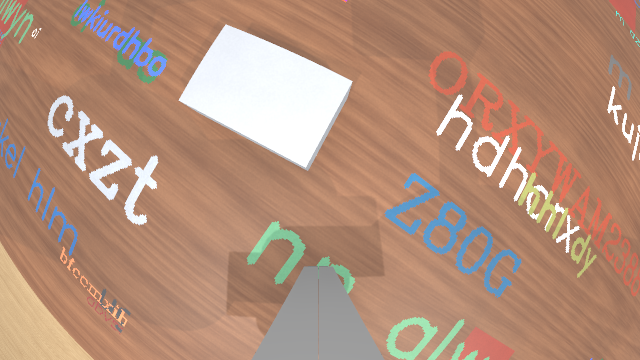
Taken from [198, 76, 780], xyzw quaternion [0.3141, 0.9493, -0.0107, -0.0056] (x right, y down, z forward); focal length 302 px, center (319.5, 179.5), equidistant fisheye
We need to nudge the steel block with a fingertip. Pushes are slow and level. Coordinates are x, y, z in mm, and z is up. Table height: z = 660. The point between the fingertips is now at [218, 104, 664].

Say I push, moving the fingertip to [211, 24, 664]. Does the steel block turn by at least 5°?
Yes

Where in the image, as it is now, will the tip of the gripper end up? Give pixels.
[218, 104]
